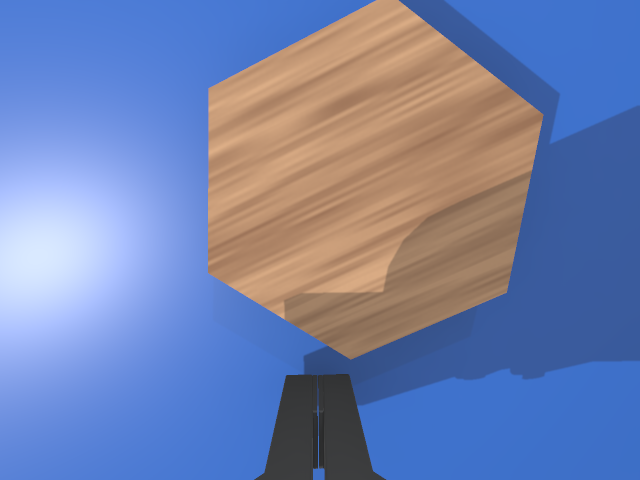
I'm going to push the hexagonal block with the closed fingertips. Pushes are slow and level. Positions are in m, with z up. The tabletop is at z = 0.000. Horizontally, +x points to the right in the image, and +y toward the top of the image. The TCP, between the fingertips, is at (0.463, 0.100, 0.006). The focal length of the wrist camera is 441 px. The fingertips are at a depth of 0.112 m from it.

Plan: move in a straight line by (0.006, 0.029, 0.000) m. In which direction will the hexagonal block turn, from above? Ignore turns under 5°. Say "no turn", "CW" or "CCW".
no turn
